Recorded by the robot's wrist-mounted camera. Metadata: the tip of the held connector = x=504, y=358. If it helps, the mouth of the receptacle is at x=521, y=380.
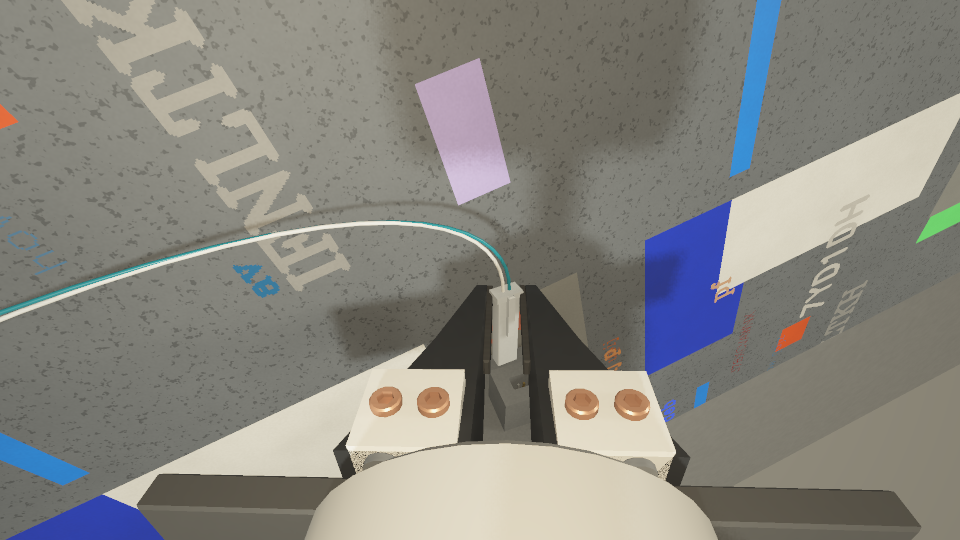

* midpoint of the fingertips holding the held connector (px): x=506, y=290
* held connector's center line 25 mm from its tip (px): x=506, y=299
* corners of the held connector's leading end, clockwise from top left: x=491, y=357, x=510, y=350, x=517, y=359, x=498, y=366
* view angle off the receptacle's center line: 38 degrees
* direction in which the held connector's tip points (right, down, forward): [0.02, 0.81, 0.58]
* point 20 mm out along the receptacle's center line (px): x=525, y=338
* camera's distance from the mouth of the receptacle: 14.7 cm
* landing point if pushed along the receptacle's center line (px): x=503, y=370
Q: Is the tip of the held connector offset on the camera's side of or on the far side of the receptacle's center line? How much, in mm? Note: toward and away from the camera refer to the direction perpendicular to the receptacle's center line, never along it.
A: far side, 3.4 mm
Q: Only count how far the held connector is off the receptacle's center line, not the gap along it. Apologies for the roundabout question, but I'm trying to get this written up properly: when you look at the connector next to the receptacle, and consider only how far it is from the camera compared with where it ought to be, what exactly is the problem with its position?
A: It's too far from the camera
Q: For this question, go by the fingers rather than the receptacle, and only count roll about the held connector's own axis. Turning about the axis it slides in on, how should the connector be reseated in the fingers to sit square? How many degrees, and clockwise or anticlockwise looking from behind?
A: 29 degrees clockwise
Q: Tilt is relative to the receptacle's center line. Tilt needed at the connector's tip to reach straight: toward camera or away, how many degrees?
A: Away, 3°
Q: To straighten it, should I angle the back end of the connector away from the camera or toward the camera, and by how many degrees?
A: Toward the camera, 3 degrees
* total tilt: 3 degrees
